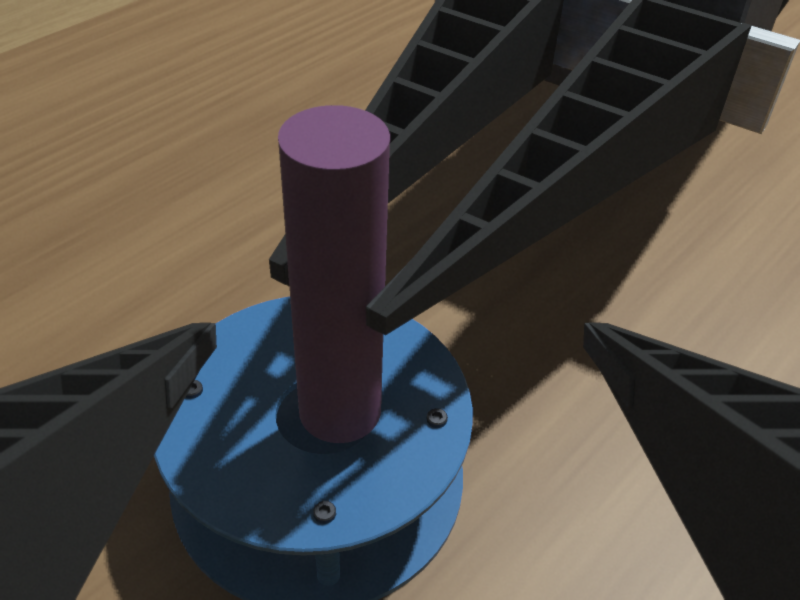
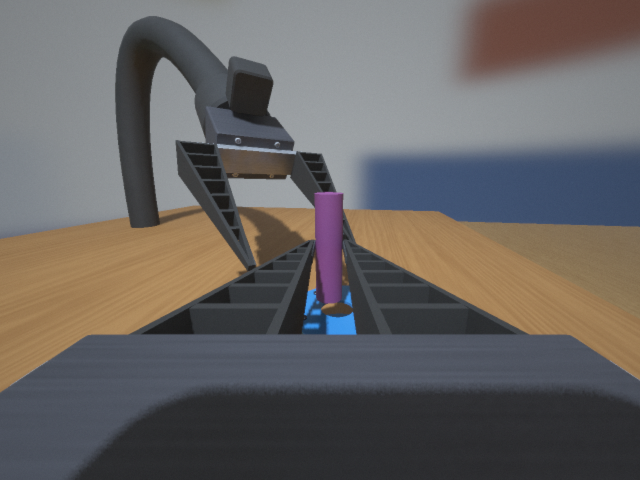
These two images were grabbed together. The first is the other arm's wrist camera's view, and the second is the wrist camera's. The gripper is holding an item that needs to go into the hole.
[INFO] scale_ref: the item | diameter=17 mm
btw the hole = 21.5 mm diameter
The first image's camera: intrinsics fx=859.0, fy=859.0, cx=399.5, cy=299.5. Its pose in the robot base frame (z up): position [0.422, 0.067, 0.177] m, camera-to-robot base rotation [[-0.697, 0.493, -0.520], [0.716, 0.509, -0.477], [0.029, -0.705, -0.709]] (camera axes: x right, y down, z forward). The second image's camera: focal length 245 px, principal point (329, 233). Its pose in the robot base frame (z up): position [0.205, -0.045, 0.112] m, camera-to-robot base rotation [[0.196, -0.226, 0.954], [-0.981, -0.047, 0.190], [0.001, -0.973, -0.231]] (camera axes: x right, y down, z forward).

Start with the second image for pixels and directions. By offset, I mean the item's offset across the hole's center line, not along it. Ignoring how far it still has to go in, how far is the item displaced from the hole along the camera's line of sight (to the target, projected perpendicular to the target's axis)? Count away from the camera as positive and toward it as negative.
+1.7 mm

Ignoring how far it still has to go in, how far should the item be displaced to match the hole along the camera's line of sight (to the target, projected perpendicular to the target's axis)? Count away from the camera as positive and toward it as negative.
-1.7 mm

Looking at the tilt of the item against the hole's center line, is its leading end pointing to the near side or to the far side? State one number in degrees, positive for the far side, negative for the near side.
0

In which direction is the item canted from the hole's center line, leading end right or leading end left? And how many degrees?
0°

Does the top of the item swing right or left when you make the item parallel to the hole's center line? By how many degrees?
0°
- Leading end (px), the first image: (340, 409)
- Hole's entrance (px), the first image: (325, 412)
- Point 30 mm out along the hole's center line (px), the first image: (320, 317)
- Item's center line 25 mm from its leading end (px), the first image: (338, 326)
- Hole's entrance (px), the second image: (337, 308)
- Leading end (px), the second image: (329, 297)
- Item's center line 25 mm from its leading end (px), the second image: (329, 261)
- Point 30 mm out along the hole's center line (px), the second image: (337, 265)
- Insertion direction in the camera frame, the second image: [0.00, 0.97, 0.23]
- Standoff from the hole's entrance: 7.0 mm
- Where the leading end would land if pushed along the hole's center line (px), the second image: (329, 306)
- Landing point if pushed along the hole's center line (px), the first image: (340, 429)

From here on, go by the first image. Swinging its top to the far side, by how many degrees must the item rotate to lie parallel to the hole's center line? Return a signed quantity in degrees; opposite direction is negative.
0
